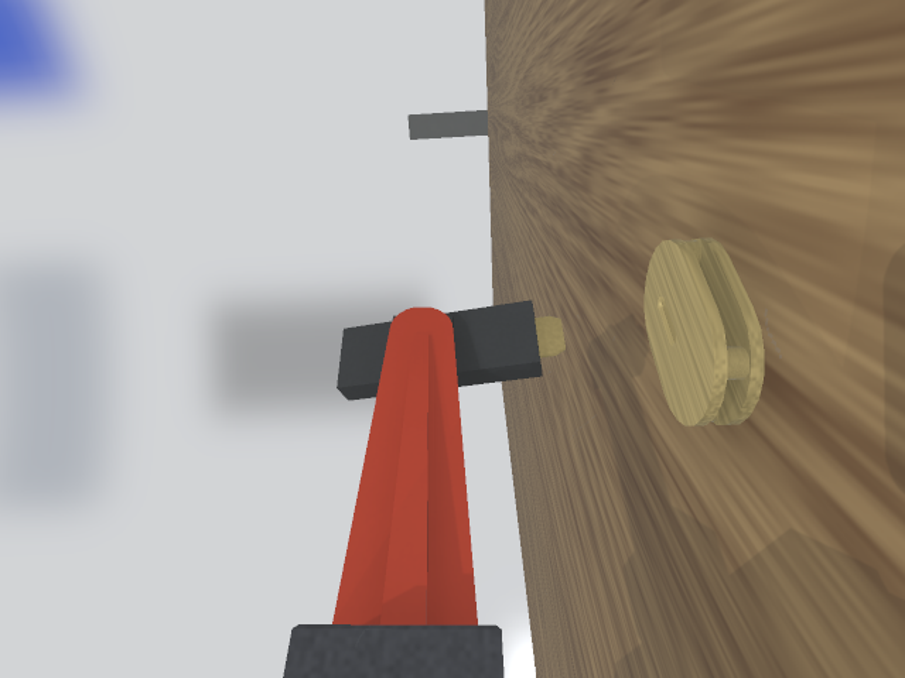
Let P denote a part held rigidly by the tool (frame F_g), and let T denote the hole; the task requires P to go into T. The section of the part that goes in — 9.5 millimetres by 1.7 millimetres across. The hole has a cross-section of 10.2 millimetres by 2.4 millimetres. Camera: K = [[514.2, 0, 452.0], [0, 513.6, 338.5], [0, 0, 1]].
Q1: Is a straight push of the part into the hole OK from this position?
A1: Not yet. Swing the part's tail end 5.8 deg up in the image and 7.2 deg towards the camera, pivoting on its tip. Roll it 5.0 deg counterclockwise, as seen from its tail end. Move the part 0.0019 m up in the image and 0.0094 m towards the camera. Then push it straight in.
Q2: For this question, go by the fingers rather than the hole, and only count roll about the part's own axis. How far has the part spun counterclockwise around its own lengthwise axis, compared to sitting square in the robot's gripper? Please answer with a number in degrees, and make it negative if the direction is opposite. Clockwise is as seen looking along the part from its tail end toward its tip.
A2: -8.7
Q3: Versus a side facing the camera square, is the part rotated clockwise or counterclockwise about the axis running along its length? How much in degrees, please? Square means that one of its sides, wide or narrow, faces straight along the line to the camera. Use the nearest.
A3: Counterclockwise, 32.4 deg
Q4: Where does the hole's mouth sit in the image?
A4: (666, 320)
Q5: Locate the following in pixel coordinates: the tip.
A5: (563, 334)
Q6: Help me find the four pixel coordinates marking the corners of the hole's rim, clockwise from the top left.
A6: (661, 295), (675, 337), (672, 345), (658, 303)
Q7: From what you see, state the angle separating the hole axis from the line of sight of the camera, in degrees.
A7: 70.3 deg
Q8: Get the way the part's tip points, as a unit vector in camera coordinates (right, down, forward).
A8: [0.97, -0.14, -0.18]
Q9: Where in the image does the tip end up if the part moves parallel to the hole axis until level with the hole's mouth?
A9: (649, 330)
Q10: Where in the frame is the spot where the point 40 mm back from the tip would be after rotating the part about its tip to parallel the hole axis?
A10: (367, 341)
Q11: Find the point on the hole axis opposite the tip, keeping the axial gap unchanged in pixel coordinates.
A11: (571, 324)
